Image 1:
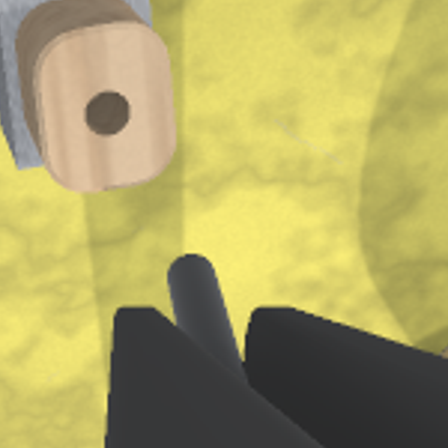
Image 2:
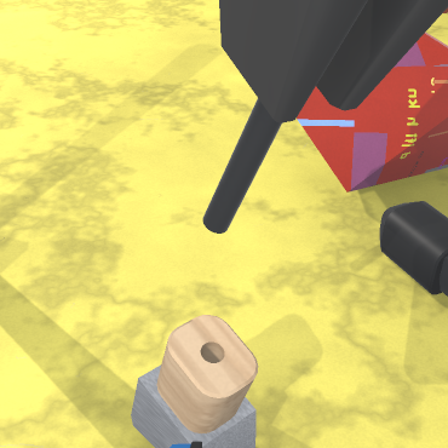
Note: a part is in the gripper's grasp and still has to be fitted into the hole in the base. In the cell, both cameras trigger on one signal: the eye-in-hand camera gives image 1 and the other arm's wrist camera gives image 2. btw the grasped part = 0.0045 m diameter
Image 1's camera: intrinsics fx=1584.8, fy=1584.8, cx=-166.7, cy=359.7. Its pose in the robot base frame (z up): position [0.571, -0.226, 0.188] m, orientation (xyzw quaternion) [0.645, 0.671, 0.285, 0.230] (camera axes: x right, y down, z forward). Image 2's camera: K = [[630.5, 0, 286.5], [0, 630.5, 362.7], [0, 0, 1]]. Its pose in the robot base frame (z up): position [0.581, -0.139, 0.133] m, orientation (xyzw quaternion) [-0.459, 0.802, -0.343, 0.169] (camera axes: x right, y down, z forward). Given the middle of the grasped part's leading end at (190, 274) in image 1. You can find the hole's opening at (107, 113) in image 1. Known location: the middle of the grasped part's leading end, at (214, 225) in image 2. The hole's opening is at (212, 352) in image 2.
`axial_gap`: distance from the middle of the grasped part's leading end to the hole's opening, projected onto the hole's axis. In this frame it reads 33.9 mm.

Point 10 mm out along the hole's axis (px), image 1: (122, 135)
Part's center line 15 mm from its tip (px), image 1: (203, 326)
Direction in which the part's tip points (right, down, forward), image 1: [0.13, -0.35, 0.93]
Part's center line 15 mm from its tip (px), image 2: (246, 160)
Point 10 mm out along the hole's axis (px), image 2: (222, 328)
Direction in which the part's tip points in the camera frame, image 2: [-0.41, 0.49, 0.77]
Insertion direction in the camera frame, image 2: [-0.29, 0.47, 0.83]
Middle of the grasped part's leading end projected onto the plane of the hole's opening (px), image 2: (184, 329)
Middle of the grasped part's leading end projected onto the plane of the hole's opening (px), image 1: (129, 176)

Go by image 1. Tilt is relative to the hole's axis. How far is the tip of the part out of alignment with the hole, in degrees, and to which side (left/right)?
8 degrees, right

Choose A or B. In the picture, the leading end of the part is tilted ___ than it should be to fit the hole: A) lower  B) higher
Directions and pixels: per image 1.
A

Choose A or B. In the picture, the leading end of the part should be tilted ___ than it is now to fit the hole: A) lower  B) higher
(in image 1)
B

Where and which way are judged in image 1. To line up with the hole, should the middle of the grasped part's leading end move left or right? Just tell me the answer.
Left

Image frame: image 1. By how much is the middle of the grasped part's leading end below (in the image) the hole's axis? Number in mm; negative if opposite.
+7

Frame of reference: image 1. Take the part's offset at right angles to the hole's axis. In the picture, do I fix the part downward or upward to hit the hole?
Fix it upward in the picture.
